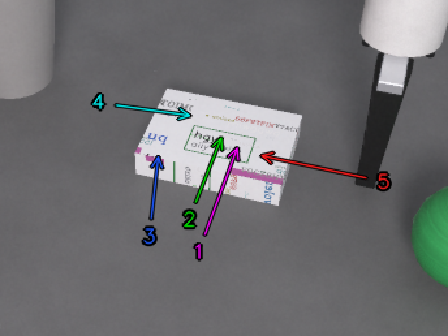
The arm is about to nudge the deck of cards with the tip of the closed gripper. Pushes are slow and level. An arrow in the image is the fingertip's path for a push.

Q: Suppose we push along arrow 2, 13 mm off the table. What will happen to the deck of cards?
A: It slides along with almost no turn.
